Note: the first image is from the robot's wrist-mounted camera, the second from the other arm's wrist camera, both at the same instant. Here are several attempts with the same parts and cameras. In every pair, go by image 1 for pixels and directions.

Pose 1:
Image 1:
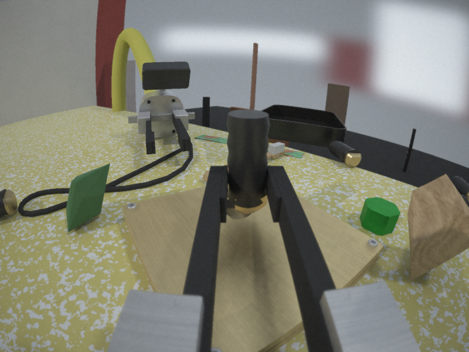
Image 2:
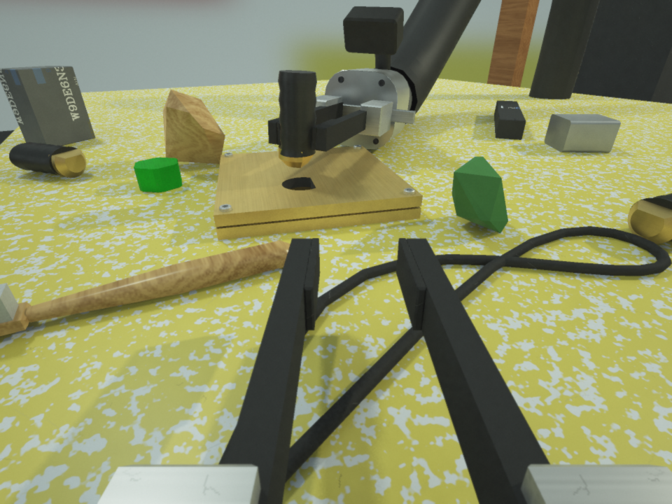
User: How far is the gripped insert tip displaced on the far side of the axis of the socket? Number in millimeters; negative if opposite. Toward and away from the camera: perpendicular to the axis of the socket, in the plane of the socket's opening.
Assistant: -9.4
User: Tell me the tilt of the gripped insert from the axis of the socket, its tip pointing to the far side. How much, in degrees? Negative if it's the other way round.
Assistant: 2
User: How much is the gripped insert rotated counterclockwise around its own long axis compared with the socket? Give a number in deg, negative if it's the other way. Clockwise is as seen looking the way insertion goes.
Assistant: -31
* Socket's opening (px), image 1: (233, 208)
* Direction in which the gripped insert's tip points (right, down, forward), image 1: [0.00, 0.90, 0.43]

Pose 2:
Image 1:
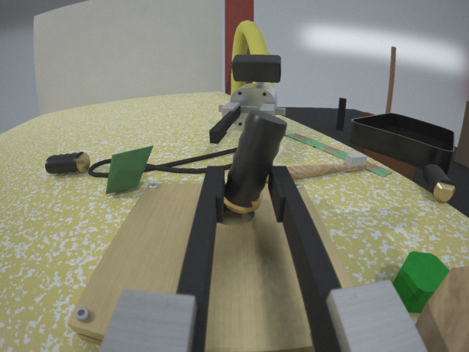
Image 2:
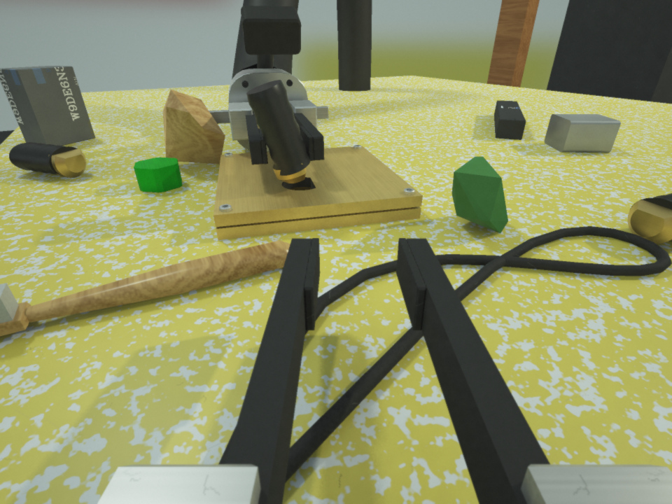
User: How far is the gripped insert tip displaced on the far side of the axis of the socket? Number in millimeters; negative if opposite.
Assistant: 1.2
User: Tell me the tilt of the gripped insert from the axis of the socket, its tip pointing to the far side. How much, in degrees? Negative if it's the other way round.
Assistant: -1
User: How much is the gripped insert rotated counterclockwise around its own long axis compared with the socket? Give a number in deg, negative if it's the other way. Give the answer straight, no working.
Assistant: -12
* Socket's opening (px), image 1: (233, 212)
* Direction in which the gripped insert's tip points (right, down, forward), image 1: [-0.29, 0.87, 0.40]

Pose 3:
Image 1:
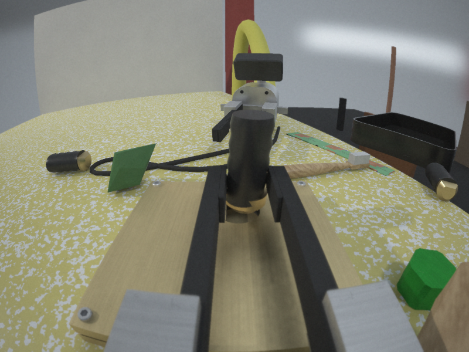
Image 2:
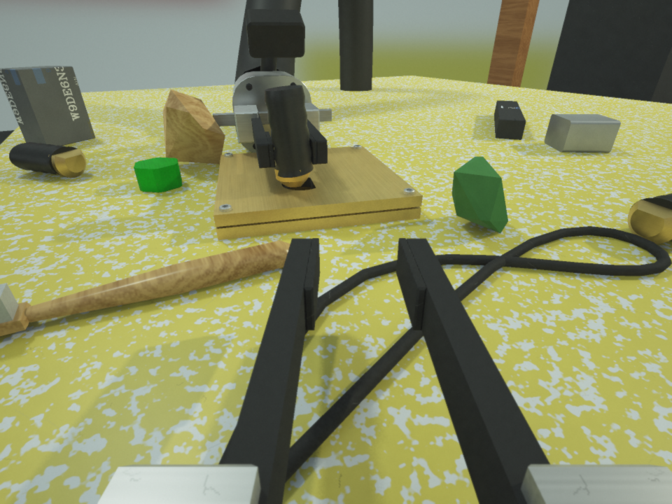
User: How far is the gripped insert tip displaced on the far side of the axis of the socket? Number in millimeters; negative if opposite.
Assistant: 2.5
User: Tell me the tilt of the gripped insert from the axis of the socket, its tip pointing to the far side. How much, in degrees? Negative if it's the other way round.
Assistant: 1
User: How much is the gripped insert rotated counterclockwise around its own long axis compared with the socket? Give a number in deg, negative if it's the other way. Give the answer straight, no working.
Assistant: -26
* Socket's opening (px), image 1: (238, 210)
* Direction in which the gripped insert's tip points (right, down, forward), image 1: [-0.07, 0.89, 0.45]
